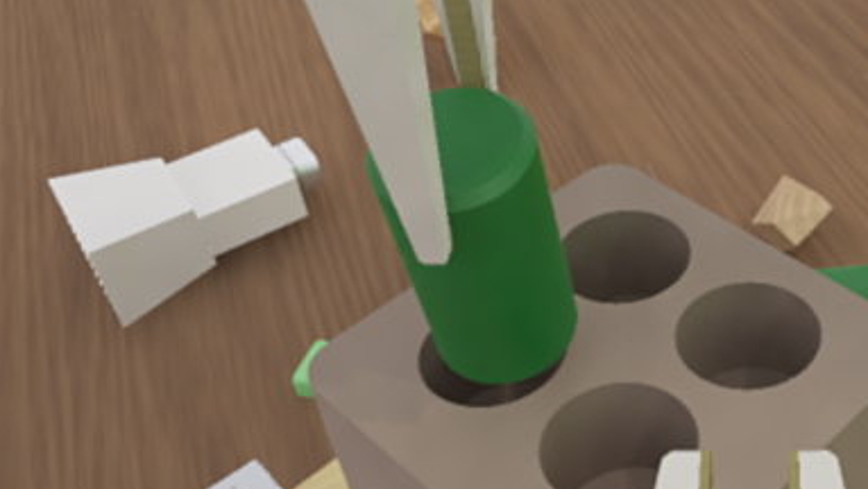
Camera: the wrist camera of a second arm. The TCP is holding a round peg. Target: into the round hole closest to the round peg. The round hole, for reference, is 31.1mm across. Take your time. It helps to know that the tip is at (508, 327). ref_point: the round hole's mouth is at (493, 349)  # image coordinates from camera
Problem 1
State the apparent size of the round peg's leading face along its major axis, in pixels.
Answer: 124 px
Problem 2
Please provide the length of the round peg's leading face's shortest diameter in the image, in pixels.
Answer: 98 px
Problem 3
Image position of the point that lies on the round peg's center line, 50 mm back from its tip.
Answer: (458, 169)
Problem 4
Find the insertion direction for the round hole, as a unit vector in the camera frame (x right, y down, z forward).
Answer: [0.03, 0.77, 0.63]
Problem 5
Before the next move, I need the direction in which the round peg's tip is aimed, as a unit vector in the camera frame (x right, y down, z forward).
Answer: [0.03, 0.65, 0.76]
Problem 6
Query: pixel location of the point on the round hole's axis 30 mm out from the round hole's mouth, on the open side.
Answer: (469, 244)
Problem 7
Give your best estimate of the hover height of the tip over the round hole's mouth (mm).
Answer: 6.8 mm
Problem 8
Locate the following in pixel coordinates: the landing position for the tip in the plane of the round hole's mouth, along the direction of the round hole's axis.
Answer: (513, 350)
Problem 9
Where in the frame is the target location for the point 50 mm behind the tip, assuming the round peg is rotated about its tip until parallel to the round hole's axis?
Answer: (467, 135)
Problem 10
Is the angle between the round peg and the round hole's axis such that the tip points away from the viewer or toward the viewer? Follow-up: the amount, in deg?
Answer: away, 10°
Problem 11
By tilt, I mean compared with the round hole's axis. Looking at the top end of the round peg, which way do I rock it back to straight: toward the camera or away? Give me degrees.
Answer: Away from the camera, 10°
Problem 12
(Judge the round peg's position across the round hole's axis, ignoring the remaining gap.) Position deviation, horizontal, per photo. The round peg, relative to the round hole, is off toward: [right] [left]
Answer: Right
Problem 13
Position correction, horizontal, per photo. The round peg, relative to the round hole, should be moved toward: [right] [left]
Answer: Left
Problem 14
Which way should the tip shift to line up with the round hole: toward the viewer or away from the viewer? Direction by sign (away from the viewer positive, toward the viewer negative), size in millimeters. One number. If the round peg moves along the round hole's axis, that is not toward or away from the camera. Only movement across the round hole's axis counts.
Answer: 1.5
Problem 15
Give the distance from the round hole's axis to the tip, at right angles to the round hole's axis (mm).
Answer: 4.3 mm
